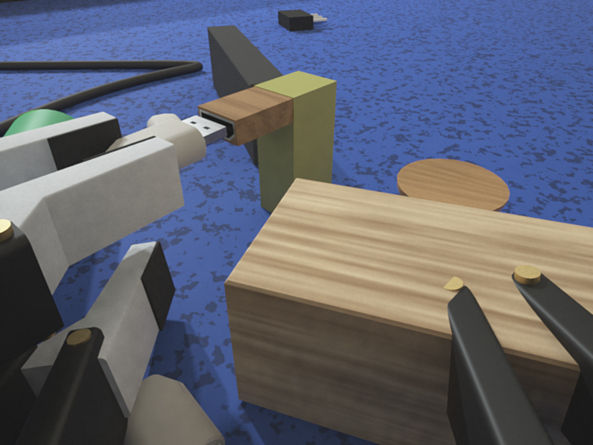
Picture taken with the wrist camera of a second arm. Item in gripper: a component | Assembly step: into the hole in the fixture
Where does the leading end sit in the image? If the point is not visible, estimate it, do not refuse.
(212, 127)

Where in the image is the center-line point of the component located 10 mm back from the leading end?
(185, 139)

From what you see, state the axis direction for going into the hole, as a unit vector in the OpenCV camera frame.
[0.67, -0.43, 0.61]

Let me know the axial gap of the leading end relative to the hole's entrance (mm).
2.0

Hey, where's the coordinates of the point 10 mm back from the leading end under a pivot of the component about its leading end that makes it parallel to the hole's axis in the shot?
(185, 138)

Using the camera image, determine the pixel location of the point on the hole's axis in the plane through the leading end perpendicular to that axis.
(212, 127)

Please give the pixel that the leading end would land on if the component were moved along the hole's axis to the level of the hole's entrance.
(217, 125)
